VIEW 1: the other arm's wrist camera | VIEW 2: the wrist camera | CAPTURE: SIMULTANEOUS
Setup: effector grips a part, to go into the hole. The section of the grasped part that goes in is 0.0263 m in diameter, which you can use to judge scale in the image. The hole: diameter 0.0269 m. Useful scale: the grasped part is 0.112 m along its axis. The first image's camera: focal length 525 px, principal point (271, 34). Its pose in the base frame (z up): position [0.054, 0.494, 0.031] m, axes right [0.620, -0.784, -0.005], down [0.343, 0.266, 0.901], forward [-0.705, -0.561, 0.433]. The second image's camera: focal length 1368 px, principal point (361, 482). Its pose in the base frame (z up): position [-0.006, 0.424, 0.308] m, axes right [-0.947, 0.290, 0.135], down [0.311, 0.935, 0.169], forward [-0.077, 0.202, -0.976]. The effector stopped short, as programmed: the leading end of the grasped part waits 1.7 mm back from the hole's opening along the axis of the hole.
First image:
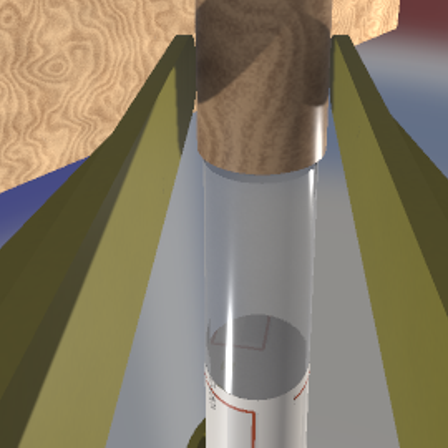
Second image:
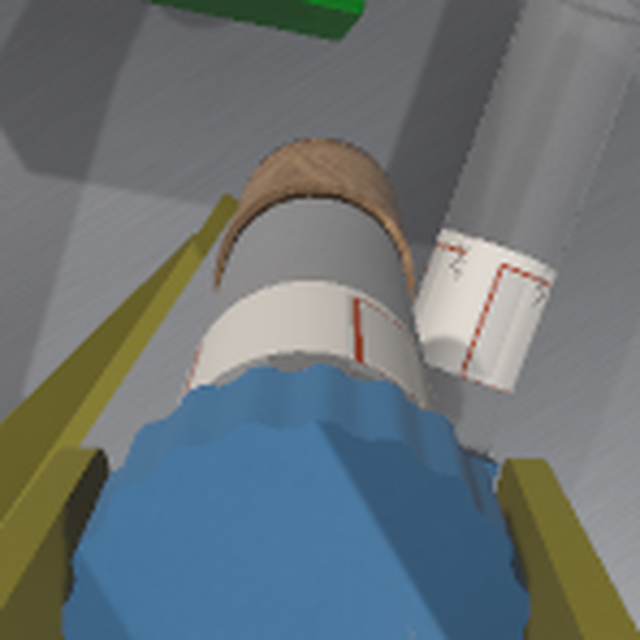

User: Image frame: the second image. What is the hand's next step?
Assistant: It's lined up and straight, so slide it straight in.
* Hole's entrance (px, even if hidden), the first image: (261, 144)
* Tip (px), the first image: (260, 151)
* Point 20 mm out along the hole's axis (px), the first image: (260, 222)
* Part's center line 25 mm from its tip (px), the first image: (259, 247)
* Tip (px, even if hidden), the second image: (314, 287)
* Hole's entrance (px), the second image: (314, 283)
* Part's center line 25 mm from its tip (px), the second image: (312, 330)
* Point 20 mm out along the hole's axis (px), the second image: (311, 317)
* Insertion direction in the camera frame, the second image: [-0.01, -0.36, 0.93]
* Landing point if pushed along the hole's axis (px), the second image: (315, 285)
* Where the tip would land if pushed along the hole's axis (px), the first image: (261, 144)
